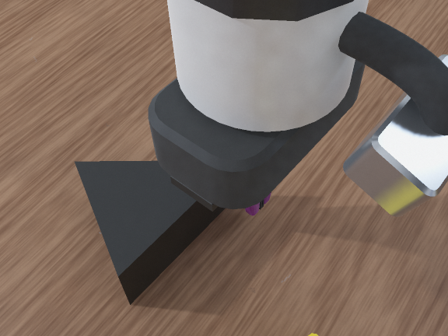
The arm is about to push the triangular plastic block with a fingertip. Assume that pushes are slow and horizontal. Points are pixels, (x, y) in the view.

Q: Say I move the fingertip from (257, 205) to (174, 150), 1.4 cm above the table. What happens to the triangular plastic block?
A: It slides, and turns counterclockwise by about 50° (seen from above).
